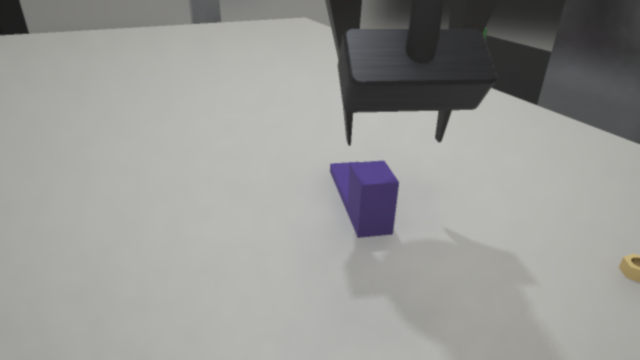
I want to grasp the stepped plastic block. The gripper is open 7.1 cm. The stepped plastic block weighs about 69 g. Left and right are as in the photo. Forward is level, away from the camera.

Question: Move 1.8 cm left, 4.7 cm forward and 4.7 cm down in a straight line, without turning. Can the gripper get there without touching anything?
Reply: Yes.
